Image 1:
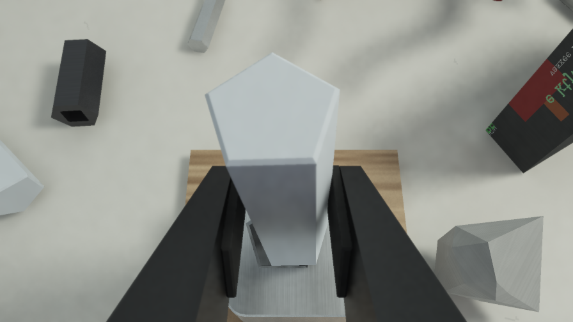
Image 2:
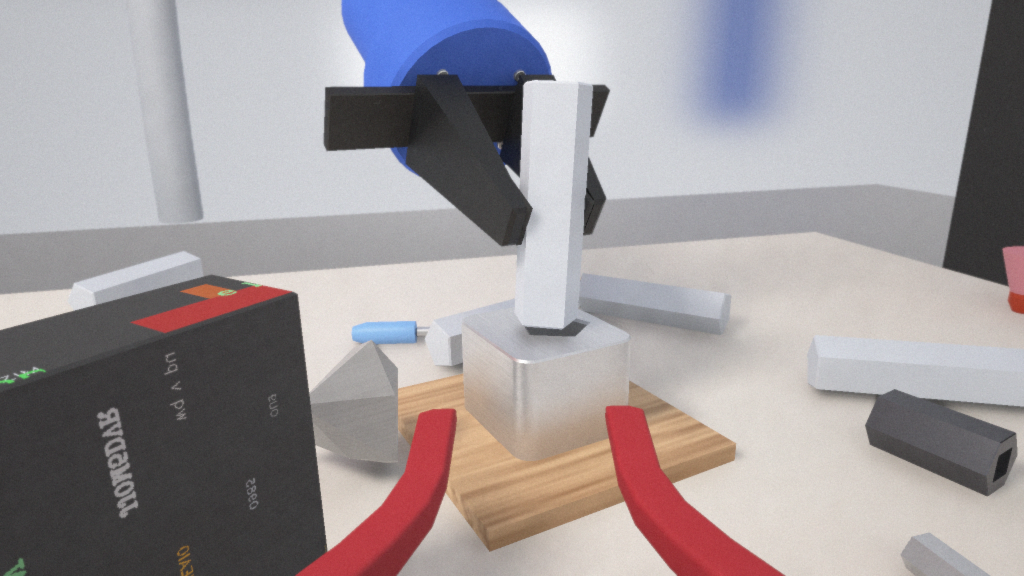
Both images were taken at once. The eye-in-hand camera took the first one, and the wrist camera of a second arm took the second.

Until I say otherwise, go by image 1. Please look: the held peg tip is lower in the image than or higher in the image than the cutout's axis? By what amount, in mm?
1 mm lower

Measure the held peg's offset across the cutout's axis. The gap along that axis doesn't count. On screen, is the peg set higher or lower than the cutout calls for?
lower

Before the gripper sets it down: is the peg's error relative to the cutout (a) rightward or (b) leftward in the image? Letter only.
a

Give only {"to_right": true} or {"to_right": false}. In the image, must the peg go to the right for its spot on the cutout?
{"to_right": false}

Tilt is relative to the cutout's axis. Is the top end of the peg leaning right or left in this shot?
Left.

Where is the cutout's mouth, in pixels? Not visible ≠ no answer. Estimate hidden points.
(283, 235)

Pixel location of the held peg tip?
(293, 236)

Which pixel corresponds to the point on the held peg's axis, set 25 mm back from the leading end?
(289, 213)

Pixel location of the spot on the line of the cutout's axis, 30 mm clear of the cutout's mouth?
(282, 207)

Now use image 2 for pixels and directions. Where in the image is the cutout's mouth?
(554, 325)

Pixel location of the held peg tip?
(545, 320)

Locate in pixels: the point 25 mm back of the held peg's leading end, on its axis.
(548, 253)

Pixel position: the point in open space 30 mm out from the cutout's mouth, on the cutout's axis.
(554, 245)

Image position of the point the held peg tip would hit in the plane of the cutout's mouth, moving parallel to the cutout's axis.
(545, 326)

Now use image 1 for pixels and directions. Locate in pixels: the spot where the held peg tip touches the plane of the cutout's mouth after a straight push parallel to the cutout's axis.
(293, 237)
